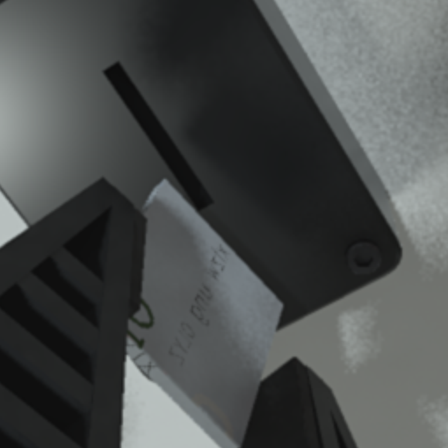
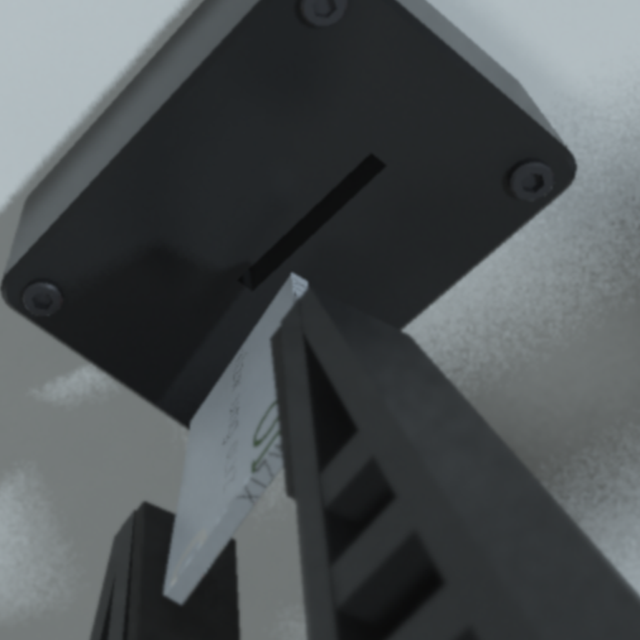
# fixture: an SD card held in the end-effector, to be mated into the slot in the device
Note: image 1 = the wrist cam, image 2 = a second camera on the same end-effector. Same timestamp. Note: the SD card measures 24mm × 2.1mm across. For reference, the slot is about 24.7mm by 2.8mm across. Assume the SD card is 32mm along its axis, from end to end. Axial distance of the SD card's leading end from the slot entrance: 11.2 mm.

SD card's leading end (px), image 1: [220, 246]
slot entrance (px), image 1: [159, 138]
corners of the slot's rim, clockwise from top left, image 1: [101, 71], [118, 60], [214, 202], [198, 211]
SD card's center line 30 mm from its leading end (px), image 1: [166, 371]
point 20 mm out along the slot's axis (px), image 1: [149, 197]
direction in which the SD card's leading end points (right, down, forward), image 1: [0.23, -0.51, 0.83]
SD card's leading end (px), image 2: [247, 352]
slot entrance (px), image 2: [309, 224]
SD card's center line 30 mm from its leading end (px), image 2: [237, 500]
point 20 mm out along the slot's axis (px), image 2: [328, 316]
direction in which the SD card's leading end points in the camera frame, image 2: [0.14, -0.27, 0.95]
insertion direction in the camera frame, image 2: [0.05, -0.43, 0.90]
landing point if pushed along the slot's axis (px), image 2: [243, 300]
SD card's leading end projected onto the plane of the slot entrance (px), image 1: [221, 212]
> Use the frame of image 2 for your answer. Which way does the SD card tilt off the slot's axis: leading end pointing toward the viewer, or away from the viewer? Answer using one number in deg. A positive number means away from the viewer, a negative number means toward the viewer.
10
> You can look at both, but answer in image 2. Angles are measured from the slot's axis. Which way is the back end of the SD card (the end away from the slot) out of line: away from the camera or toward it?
Toward it
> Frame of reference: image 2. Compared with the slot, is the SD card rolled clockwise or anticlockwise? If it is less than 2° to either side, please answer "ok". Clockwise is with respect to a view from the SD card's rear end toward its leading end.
anticlockwise
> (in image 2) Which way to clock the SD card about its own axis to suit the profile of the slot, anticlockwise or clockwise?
clockwise
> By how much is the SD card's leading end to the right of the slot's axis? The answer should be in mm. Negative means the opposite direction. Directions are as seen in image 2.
-10
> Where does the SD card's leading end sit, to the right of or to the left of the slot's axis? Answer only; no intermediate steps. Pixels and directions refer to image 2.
left
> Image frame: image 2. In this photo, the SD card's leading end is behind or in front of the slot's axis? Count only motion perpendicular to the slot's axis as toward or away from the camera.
behind
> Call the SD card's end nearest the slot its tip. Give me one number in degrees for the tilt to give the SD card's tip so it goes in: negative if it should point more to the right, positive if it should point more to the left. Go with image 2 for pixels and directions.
+3°
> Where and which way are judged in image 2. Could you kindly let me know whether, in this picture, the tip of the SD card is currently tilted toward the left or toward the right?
The tip is tilted toward the right.
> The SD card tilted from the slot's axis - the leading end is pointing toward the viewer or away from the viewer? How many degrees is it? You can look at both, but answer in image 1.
toward, 3°
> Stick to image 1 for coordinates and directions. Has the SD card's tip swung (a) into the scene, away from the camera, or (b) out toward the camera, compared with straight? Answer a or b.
b
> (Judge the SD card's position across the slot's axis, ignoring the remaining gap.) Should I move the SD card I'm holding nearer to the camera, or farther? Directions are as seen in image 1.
I should move it nearer.
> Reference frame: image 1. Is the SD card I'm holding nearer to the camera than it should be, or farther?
It's farther than it should be.
